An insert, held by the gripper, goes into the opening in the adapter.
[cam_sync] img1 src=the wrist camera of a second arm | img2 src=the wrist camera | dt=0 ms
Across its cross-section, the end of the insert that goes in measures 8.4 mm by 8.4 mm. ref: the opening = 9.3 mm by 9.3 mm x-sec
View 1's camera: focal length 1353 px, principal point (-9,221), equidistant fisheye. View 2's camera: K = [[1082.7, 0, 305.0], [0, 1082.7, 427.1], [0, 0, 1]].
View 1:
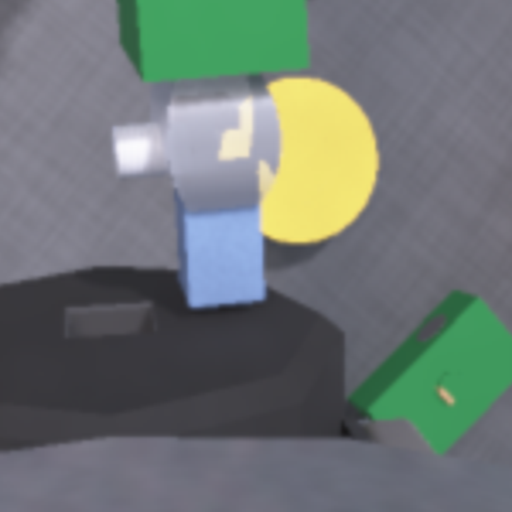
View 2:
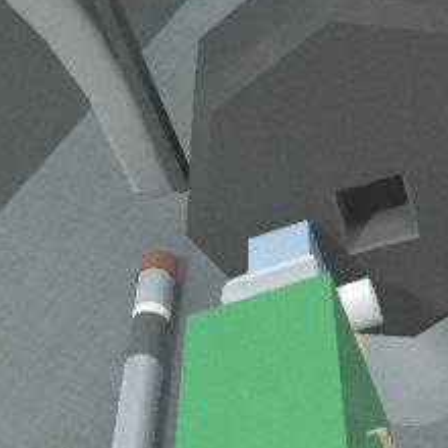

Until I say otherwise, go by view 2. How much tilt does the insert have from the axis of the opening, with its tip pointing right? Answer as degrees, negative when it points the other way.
0
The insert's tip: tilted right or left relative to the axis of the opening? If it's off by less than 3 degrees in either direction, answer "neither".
neither
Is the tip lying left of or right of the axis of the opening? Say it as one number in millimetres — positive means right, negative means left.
-12.4
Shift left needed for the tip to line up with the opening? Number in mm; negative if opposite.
-12.4
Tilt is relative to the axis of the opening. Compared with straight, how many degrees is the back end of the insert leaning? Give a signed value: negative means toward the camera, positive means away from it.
-2°
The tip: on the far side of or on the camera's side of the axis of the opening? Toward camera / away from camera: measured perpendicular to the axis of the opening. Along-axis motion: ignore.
Far side
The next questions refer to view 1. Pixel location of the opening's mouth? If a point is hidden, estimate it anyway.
(110,319)
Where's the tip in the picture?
(221,291)
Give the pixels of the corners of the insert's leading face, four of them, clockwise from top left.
(181,283), (249,277), (262,300), (191,307)
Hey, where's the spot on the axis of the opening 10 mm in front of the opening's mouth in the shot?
(104,234)
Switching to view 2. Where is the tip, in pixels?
(288,253)
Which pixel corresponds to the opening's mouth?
(376,215)
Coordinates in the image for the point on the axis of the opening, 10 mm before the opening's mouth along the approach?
(382,255)
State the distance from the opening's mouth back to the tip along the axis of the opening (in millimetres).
2.0 mm
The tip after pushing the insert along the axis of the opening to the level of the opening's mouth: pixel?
(287,246)
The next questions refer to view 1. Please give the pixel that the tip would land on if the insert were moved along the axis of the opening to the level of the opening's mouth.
(221,308)
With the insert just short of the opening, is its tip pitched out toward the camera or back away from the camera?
Back away from the camera
